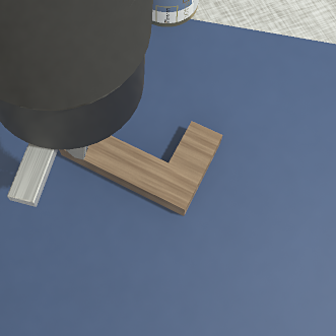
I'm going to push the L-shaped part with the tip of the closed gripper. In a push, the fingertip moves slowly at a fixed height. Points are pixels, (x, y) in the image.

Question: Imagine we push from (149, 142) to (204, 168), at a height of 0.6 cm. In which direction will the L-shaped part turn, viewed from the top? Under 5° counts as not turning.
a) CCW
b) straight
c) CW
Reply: c
